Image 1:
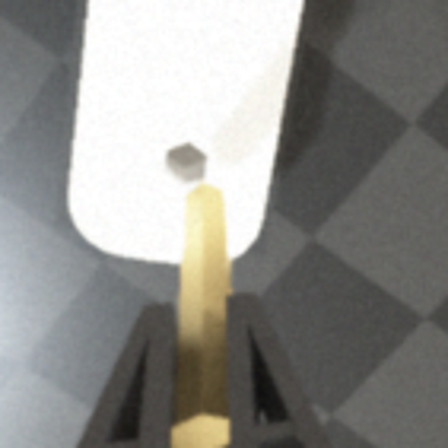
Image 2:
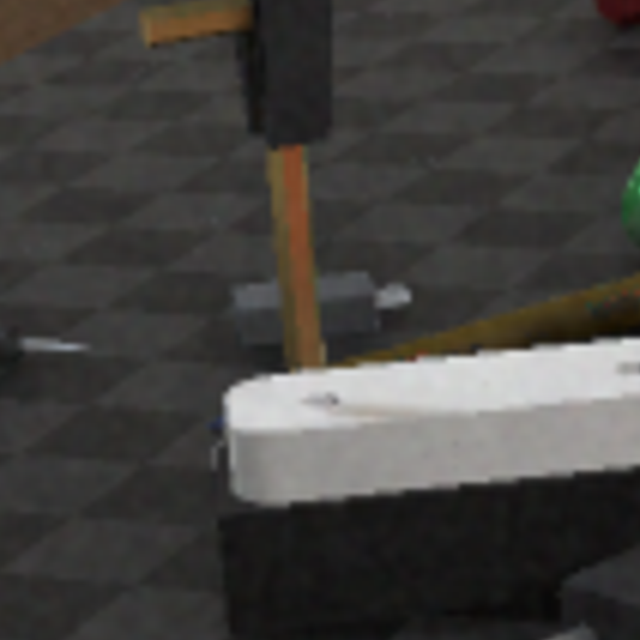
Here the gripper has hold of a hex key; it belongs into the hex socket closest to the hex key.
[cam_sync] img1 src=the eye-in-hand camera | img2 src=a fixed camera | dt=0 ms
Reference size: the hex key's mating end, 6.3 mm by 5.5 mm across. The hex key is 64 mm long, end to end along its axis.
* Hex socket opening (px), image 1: [185, 164]
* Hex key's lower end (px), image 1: [205, 201]
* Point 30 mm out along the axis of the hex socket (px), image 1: [177, 257]
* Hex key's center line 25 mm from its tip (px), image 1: [206, 284]
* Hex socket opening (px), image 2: [320, 400]
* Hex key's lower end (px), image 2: [305, 366]
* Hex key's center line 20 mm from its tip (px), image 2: [294, 249]
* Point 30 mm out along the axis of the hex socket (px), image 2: [304, 225]
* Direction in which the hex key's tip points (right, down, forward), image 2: [0.06, 0.96, 0.26]
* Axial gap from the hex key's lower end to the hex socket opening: 7.2 mm
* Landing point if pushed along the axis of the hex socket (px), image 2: [308, 408]
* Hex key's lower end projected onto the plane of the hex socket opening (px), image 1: [206, 181]

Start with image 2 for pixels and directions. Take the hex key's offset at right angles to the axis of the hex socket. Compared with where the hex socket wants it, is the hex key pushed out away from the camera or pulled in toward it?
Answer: Pulled in

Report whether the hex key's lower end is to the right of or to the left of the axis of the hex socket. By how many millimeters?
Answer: 2.0 mm left

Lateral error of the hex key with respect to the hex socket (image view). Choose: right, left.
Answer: Left

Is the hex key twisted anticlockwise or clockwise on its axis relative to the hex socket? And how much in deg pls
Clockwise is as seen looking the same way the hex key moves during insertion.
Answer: 17° anticlockwise

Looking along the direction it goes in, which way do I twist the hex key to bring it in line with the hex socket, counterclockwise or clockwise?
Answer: Twist it 17° clockwise.

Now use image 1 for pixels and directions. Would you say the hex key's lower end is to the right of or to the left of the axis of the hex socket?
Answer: Right

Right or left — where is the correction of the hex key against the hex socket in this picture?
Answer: Left
